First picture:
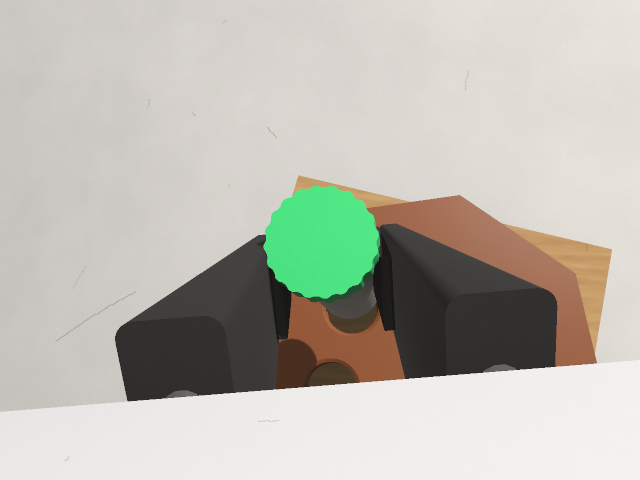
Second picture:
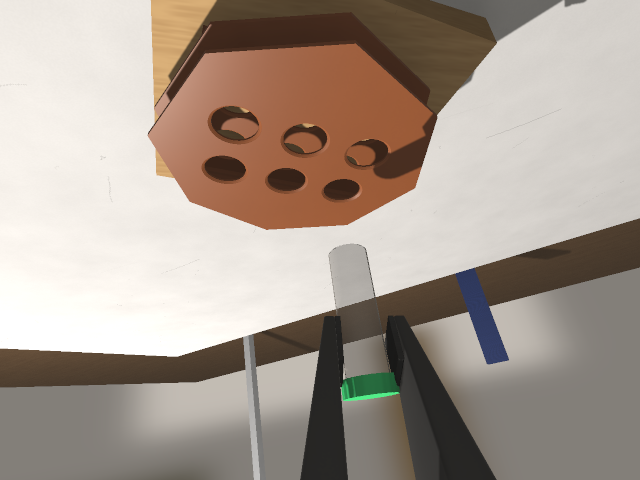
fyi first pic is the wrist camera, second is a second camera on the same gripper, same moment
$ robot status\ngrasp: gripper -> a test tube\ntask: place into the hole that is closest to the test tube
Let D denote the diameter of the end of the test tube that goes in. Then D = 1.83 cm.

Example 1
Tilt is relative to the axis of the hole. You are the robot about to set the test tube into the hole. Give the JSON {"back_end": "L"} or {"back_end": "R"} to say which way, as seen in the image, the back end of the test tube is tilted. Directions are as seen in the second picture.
{"back_end": "R"}
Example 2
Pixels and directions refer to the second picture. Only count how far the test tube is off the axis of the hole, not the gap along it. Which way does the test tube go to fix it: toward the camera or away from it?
Toward the camera, 1 mm.
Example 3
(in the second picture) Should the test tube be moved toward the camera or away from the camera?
toward the camera
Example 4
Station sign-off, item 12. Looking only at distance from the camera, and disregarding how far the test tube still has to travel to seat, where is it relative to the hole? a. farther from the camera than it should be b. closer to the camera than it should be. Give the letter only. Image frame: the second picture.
a
